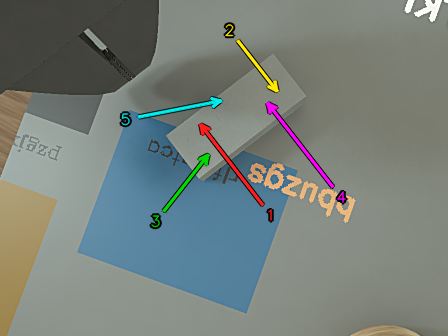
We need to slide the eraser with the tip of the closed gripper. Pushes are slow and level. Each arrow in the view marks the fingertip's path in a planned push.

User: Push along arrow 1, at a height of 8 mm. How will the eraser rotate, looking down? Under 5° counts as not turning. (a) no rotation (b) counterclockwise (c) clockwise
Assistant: c

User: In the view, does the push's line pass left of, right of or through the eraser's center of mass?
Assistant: Left of it

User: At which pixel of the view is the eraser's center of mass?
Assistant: (237, 119)

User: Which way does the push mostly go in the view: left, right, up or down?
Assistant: up

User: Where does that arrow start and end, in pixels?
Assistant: From (262, 204) to (201, 125)
